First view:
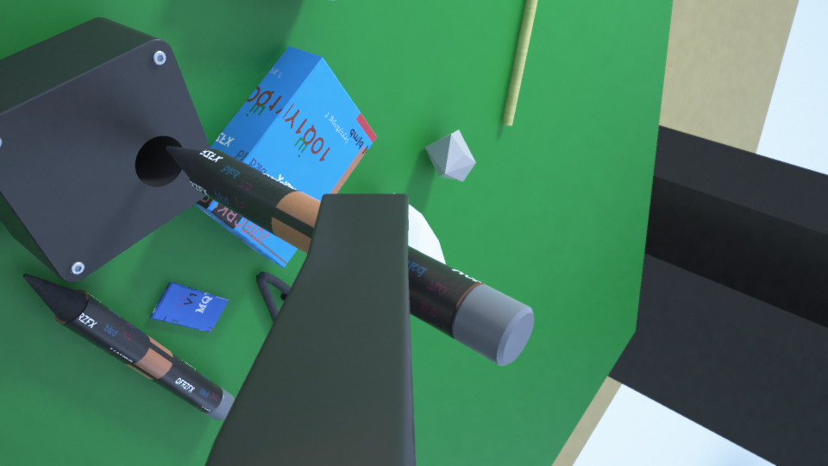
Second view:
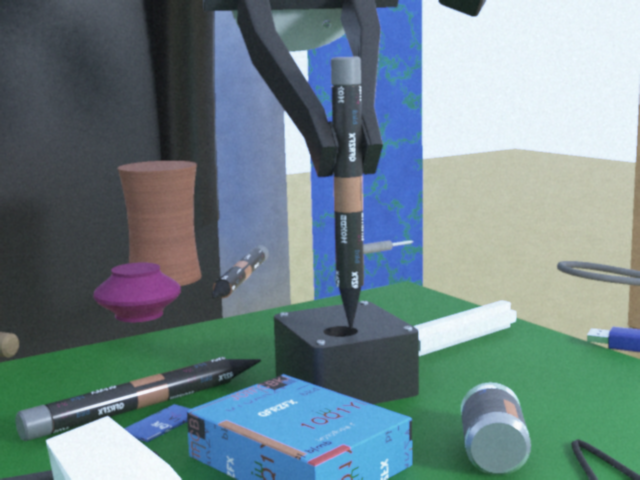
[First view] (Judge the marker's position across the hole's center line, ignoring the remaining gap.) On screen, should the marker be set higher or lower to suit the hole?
lower
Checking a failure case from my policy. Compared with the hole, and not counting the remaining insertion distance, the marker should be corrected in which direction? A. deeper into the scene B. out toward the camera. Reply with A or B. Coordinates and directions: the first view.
A
